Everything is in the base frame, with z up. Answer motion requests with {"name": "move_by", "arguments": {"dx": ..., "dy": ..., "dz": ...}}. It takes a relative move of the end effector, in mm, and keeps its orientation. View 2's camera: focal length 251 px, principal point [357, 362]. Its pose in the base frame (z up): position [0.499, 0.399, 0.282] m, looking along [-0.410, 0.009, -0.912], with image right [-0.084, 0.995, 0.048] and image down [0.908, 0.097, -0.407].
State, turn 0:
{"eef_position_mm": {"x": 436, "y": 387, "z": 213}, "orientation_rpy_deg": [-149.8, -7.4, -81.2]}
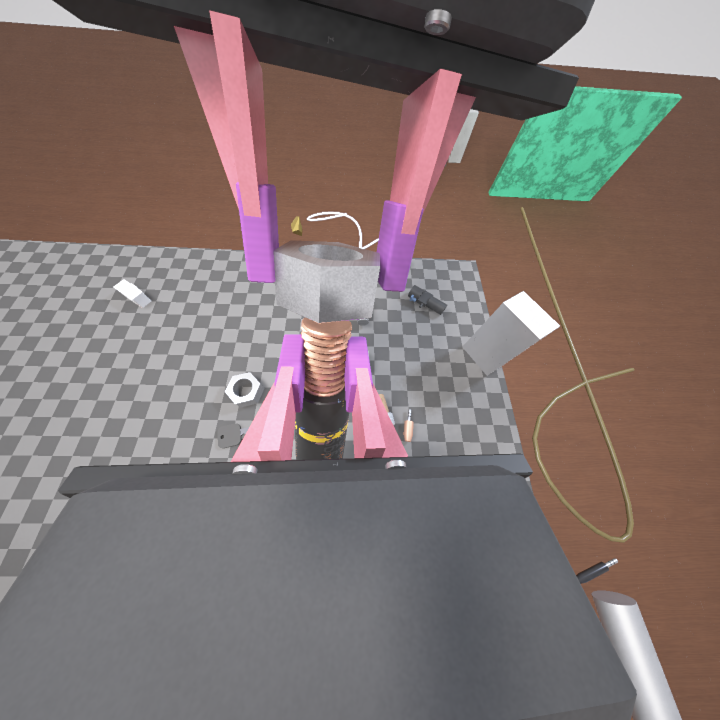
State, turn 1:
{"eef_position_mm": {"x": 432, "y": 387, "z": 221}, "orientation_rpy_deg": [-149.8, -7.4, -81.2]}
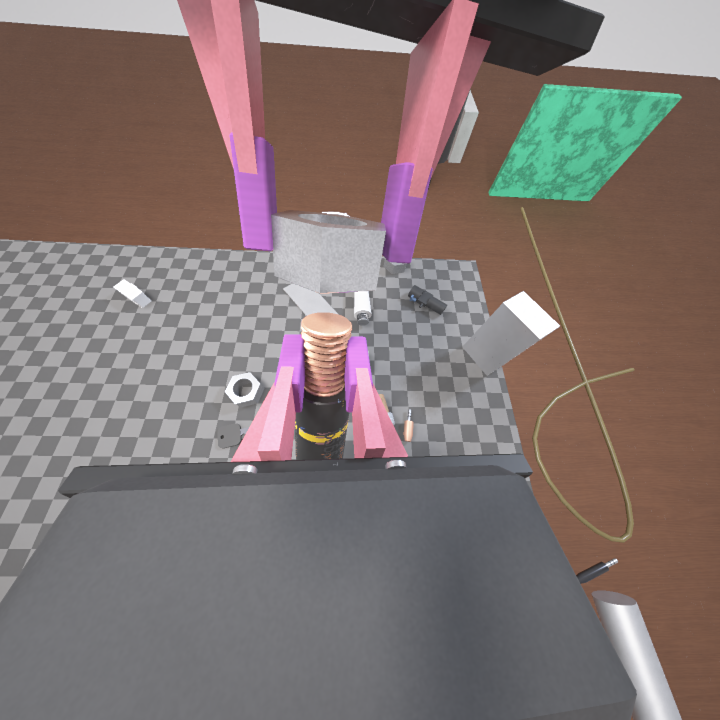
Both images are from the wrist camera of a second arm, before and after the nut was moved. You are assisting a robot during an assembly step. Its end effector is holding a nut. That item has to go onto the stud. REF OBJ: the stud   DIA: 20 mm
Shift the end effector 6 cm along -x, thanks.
{"name": "move_by", "arguments": {"dx": -60, "dy": 0, "dz": 0}}

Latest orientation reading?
[-149.8, -7.4, -81.2]
